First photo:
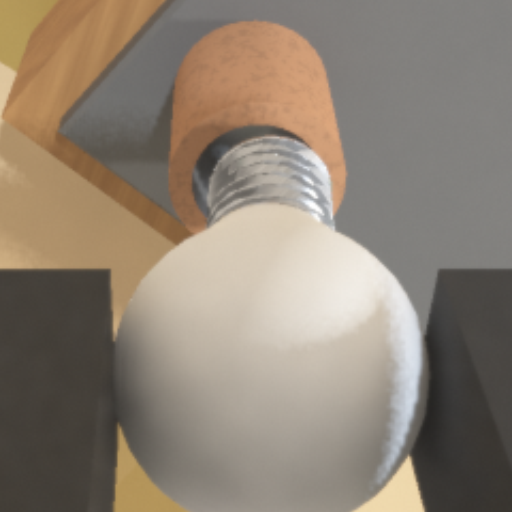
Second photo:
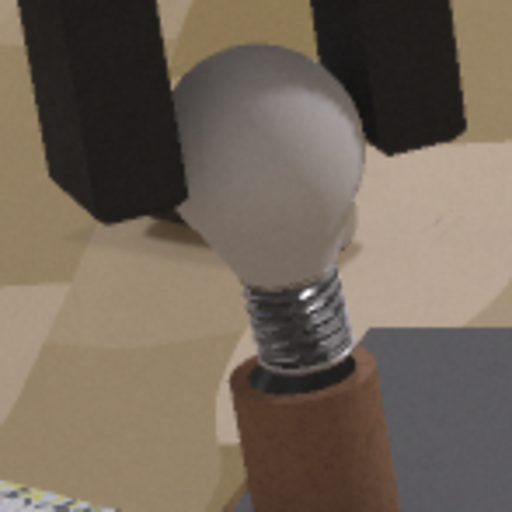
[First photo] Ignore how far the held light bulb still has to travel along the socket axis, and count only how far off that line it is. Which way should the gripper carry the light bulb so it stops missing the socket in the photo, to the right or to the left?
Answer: It should carry it to the left.

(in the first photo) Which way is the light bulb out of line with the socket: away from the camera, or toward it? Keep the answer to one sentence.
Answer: It is out of line toward the camera.

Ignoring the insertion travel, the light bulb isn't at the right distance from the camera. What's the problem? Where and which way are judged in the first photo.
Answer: It's too close to the camera.

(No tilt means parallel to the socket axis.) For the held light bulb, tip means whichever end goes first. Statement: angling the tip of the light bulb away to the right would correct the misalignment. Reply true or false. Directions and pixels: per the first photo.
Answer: false

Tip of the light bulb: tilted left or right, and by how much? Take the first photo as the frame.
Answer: Right by 3°

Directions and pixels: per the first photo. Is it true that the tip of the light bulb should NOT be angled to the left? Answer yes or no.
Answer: no
